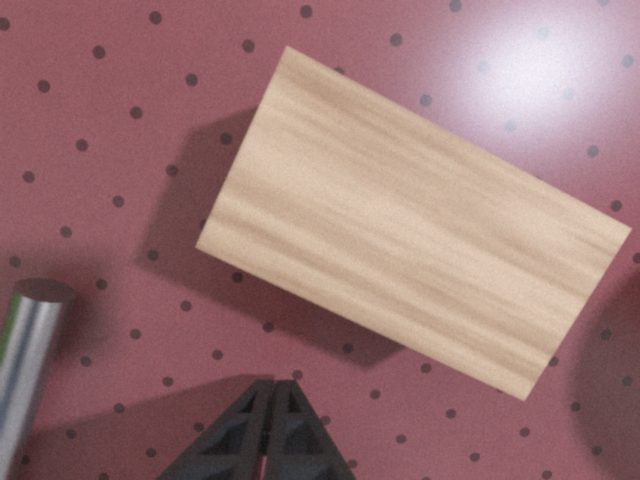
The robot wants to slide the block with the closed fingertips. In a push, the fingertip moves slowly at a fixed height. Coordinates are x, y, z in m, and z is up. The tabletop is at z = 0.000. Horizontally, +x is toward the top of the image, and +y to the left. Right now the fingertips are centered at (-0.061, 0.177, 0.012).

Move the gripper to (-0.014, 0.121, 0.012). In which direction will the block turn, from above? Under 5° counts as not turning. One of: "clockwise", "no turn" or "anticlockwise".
anticlockwise
